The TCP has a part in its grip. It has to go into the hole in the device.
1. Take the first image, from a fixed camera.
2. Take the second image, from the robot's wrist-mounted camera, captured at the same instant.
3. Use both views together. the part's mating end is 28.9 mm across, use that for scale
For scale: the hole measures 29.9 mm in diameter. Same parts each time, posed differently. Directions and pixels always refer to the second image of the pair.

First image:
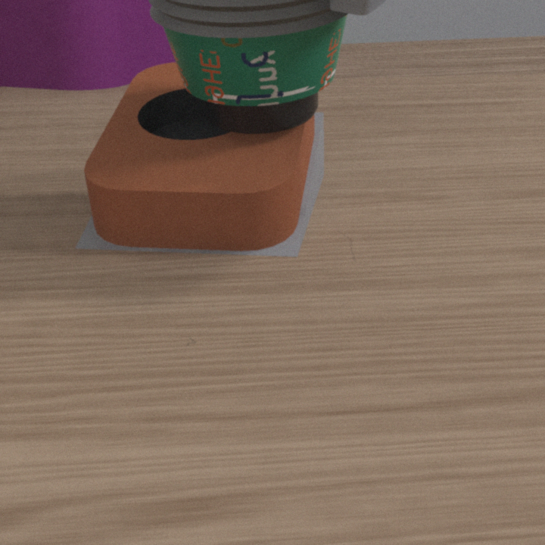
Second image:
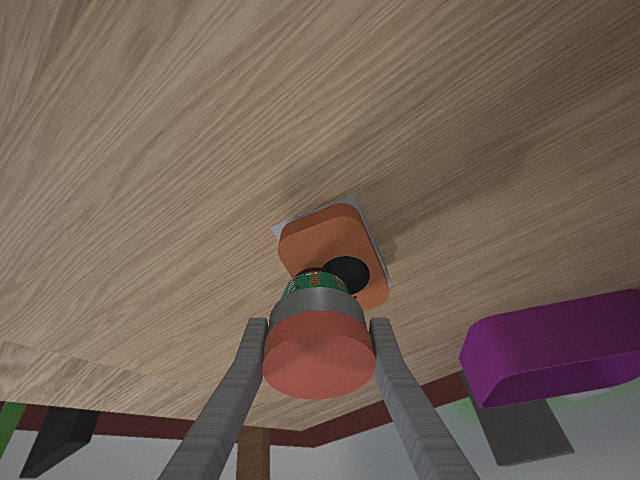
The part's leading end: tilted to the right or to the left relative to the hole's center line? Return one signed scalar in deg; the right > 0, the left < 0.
-2.4
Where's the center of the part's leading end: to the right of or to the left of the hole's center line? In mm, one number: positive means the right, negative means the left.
-17.7
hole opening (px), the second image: [344, 276]
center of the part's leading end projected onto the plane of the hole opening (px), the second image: [315, 282]
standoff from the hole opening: 2.3 mm

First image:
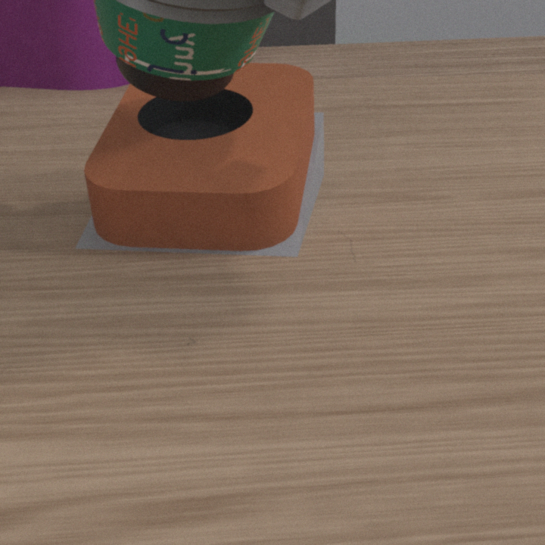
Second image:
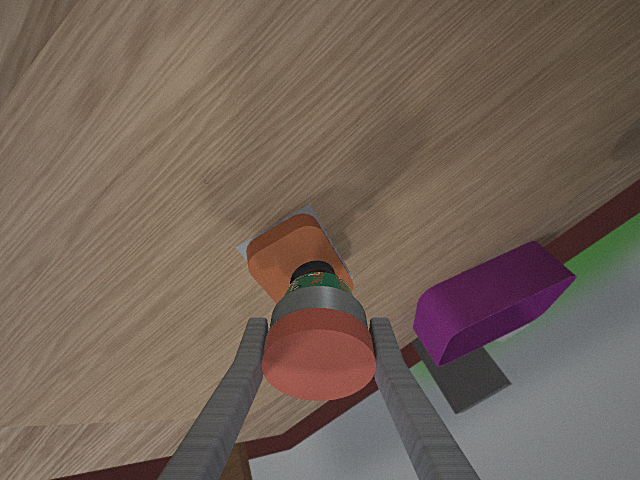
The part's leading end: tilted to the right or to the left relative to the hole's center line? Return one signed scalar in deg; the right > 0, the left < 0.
14.4
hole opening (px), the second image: [312, 279]
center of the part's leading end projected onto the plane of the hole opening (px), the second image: [312, 271]
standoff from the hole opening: 14.8 mm

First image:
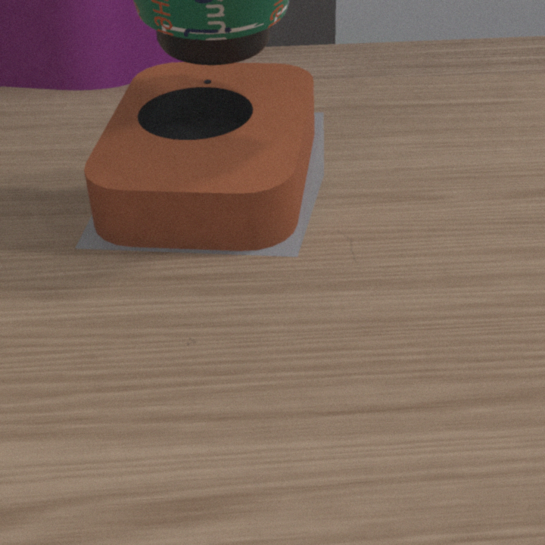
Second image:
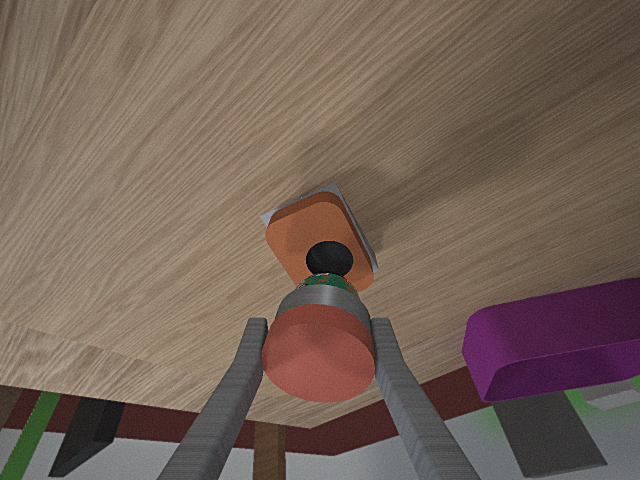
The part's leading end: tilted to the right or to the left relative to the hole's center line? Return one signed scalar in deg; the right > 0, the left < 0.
4.4
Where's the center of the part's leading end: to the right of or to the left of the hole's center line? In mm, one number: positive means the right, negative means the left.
-0.6
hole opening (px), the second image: [329, 261]
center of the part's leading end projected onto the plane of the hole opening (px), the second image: [328, 272]
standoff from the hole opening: 16.6 mm

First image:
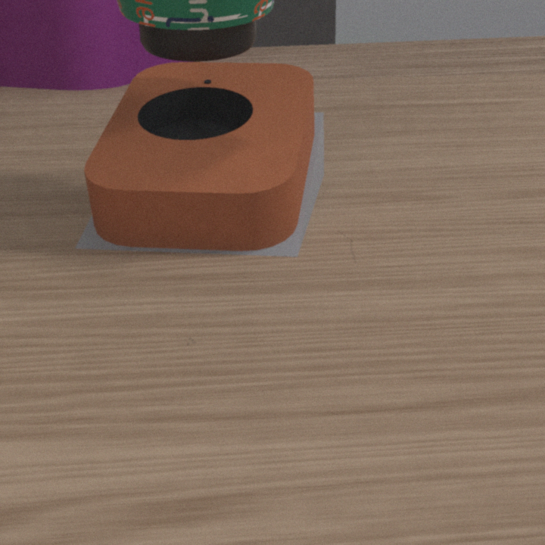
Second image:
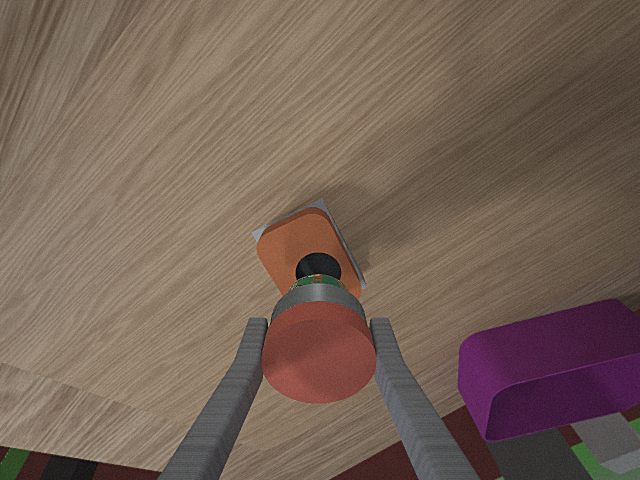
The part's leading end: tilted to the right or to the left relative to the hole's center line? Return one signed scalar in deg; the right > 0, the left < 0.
-0.5
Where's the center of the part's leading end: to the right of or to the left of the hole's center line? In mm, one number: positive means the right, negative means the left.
-0.1
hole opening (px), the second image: [318, 273]
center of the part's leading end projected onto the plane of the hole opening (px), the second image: [318, 278]
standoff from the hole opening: 17.6 mm

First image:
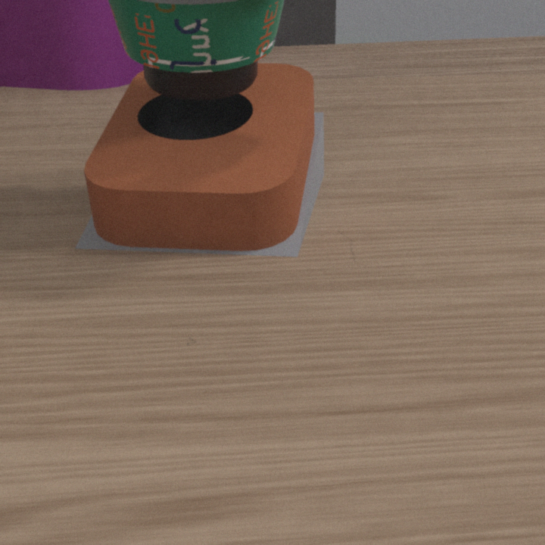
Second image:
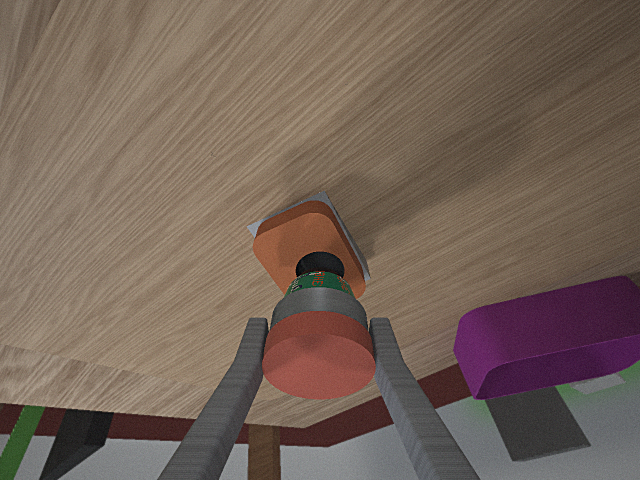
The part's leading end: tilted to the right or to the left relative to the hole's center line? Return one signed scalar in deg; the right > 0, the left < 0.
0.8
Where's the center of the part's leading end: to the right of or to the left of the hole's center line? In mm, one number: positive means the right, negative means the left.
-0.2
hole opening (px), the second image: [320, 271]
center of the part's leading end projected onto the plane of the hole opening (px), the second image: [319, 276]
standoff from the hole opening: 8.1 mm

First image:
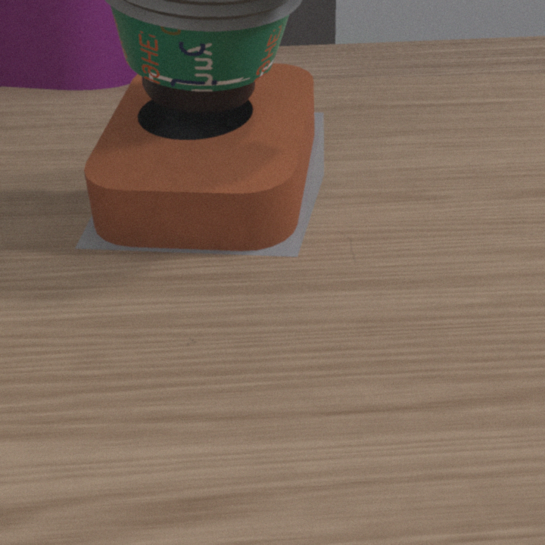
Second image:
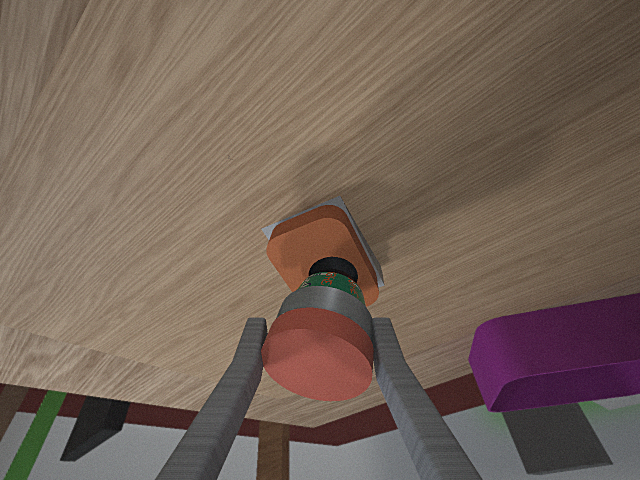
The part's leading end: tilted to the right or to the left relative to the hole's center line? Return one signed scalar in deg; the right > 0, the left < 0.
7.5
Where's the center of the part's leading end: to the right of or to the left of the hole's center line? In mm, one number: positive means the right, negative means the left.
0.6
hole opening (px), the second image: [333, 276]
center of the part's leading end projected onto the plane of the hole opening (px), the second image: [333, 280]
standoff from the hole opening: 5.8 mm
